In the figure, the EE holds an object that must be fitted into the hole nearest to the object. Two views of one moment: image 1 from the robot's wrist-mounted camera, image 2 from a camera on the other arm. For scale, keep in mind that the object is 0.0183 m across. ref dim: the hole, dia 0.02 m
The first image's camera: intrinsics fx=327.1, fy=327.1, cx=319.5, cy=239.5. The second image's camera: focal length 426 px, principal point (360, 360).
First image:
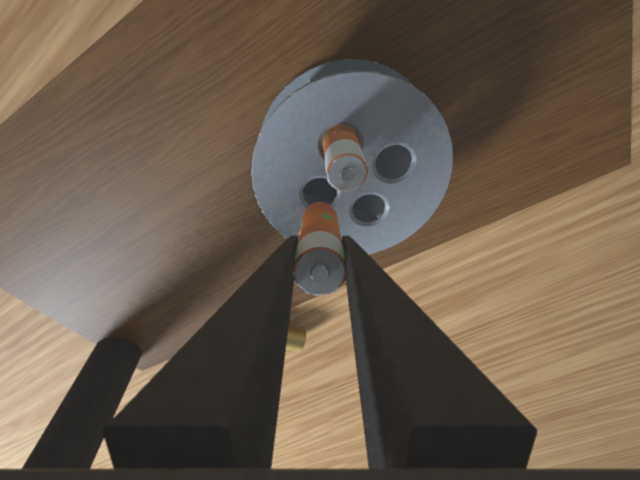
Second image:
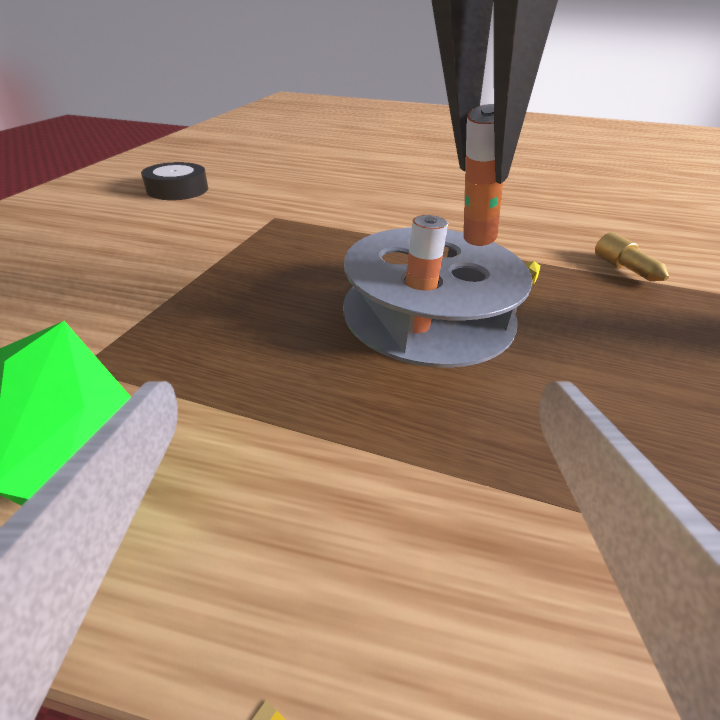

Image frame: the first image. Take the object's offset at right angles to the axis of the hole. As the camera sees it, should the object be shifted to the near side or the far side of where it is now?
the near side
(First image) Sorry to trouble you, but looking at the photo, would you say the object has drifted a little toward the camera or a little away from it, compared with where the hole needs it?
away
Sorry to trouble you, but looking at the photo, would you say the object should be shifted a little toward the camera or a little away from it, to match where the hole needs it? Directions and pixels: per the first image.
toward
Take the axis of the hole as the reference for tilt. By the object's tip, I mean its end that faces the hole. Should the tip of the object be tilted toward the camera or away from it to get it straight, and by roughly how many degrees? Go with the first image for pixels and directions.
Toward the camera, 17°
